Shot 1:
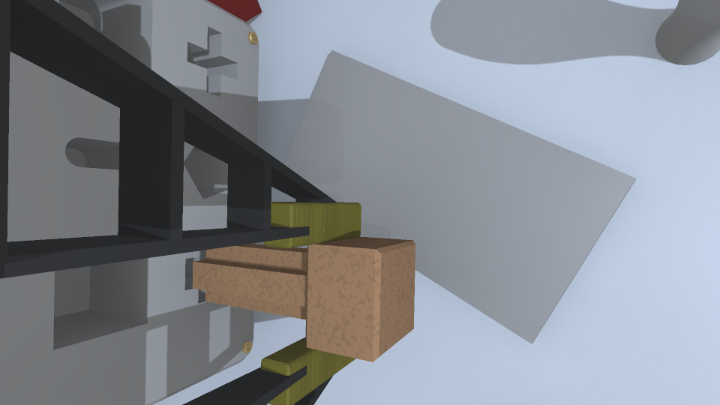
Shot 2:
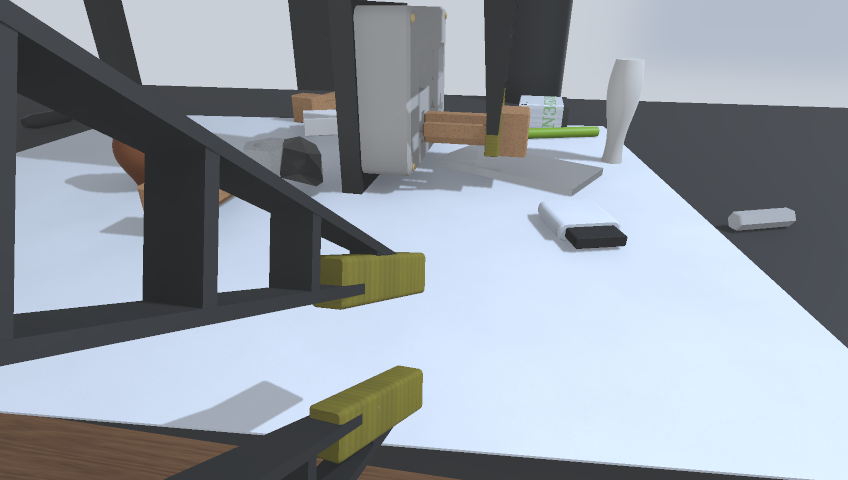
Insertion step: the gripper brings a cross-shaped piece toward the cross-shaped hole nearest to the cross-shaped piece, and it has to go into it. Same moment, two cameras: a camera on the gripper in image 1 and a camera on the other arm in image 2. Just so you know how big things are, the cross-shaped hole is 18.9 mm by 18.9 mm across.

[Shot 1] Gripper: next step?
It's lined up and straight, so slide it straight in.
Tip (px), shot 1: (213,270)
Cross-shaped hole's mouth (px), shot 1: (210,269)
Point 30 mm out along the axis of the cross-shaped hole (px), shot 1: (288,280)
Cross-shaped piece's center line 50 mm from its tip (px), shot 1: (355,289)
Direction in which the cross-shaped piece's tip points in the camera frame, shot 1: [-0.89, -0.02, 0.45]
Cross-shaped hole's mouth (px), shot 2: (422,126)
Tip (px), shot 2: (424,126)
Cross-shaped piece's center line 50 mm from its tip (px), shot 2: (507,130)
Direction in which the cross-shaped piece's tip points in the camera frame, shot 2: [-0.98, -0.09, 0.17]
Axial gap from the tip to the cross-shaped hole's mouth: 1.2 mm
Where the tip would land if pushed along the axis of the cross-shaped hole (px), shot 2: (422,126)
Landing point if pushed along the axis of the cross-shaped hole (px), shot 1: (210,269)
